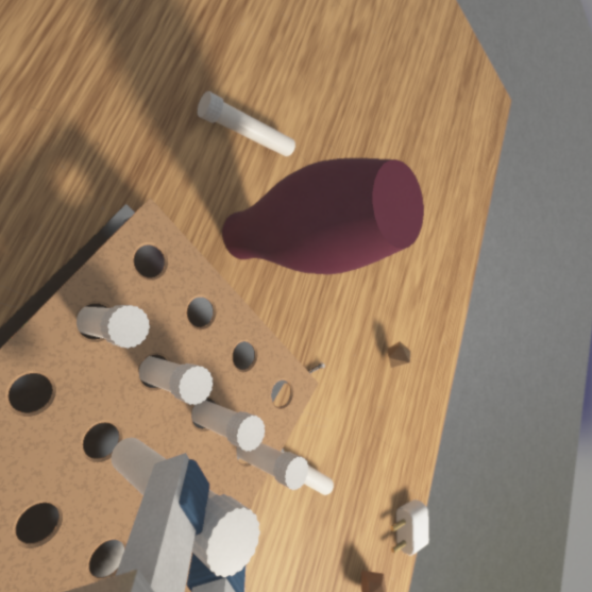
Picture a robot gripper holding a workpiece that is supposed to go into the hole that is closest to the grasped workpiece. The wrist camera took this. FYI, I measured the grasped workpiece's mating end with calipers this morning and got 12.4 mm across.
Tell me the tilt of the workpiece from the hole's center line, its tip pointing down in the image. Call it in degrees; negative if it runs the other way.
0

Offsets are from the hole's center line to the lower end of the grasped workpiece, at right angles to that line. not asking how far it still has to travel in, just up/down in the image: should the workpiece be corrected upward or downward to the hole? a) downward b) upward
a

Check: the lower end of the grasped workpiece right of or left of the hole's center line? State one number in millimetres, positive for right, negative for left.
-2

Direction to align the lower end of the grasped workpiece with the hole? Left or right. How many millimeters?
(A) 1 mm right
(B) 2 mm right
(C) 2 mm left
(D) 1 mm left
B
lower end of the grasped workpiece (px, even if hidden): [126, 453]
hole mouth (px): [102, 441]
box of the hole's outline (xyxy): [83, 422, 120, 459]
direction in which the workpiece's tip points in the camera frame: [-0.62, 0.01, 0.79]
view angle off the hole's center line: 25°
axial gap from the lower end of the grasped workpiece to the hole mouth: 35 mm
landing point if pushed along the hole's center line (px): [98, 430]
